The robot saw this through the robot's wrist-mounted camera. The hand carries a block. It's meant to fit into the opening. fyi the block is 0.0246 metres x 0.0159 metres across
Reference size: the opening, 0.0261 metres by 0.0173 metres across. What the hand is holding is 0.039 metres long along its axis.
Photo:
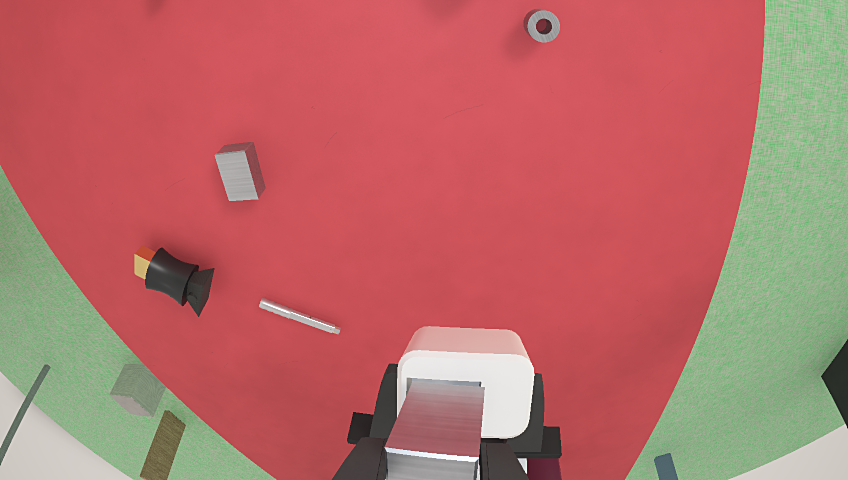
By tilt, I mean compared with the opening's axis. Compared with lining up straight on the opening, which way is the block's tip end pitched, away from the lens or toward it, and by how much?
Toward the lens, 8°
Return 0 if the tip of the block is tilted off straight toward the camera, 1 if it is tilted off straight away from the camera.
0
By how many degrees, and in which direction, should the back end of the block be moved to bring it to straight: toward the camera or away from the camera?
8°, toward the camera
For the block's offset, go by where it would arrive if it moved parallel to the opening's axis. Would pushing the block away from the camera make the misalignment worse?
No
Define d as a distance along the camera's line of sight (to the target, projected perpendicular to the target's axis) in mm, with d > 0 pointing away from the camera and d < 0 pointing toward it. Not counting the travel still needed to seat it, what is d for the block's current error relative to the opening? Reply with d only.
-1.0
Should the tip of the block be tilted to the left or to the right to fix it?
The tip should be tilted to the left.
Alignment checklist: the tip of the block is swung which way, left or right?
right
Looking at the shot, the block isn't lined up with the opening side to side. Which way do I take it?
Left
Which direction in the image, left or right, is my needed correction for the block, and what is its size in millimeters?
Left, 1.8 mm
